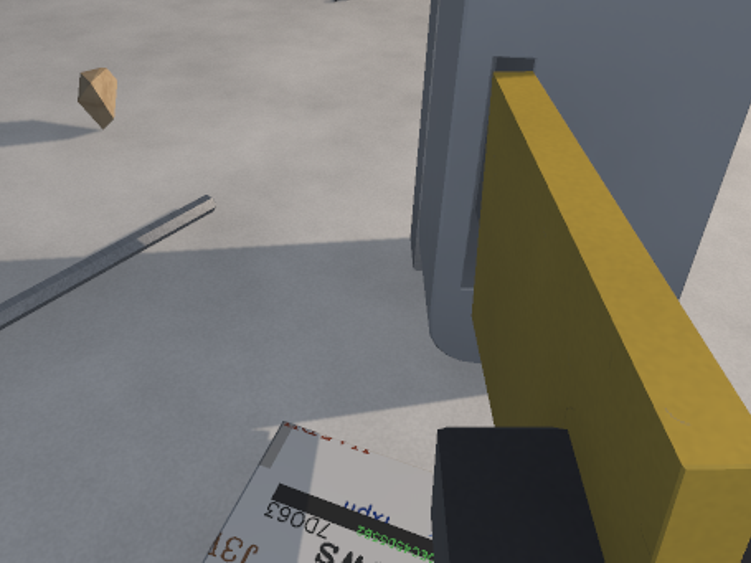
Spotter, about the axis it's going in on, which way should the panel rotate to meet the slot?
Clockwise
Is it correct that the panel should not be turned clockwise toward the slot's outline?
No
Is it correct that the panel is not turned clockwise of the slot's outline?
Yes
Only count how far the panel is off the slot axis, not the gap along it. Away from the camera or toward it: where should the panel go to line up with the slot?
Away from it
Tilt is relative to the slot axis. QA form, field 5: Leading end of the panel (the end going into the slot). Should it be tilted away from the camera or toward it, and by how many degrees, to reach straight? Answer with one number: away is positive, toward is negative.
-3°
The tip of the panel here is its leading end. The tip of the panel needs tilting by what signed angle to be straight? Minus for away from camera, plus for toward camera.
+3°
